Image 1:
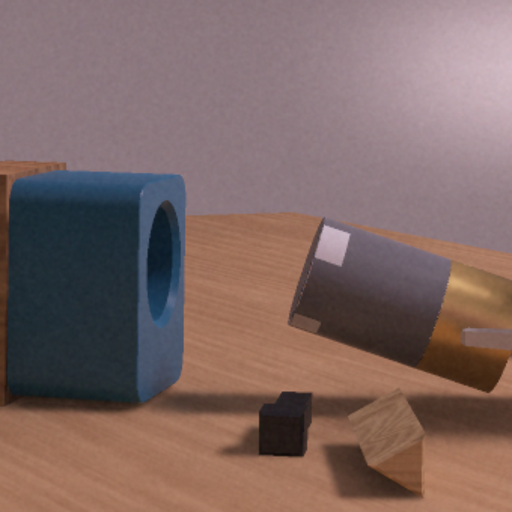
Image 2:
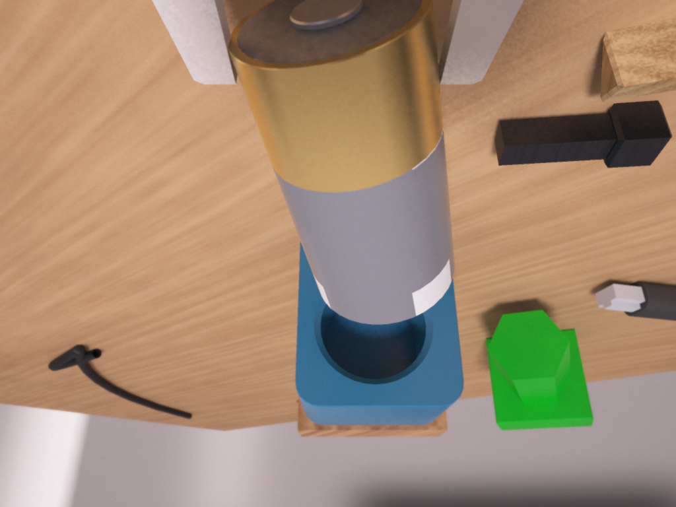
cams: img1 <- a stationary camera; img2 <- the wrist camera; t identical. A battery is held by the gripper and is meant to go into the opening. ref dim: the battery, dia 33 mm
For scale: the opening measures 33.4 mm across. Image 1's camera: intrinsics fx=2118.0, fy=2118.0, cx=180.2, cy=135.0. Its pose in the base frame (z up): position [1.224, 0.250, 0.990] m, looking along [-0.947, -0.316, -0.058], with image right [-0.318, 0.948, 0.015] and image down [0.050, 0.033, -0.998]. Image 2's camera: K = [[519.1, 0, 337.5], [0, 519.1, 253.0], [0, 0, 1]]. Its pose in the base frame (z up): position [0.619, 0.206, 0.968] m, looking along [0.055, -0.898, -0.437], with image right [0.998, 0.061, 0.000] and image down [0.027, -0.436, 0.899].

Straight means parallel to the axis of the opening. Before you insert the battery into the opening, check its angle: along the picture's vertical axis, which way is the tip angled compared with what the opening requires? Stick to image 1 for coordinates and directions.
Up
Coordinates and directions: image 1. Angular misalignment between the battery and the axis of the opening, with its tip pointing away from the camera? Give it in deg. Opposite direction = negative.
-15
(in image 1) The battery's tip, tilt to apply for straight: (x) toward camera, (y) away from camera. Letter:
y
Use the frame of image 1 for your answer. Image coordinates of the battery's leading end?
[305, 270]
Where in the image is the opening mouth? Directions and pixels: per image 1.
[164, 264]
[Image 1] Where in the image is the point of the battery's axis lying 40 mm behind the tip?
[437, 315]
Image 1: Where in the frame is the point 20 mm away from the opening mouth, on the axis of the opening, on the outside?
[230, 267]
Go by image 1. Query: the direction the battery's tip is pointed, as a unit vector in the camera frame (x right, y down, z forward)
[-0.95, -0.32, 0.02]
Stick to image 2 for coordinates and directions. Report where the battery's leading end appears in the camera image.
[384, 268]
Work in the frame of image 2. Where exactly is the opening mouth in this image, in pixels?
[373, 324]
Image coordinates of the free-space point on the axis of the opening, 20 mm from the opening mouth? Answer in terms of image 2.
[378, 301]
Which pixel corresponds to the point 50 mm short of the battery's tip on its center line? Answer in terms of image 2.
[341, 78]
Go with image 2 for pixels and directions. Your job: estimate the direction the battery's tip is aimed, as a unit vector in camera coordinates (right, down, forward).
[0.21, 0.68, 0.70]
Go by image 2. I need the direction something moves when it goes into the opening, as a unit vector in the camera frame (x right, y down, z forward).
[0.00, 0.44, 0.90]
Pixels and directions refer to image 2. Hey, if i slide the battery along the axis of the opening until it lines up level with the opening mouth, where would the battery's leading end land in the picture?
[373, 324]
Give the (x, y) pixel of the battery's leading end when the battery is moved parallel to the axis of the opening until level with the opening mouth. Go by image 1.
[164, 264]
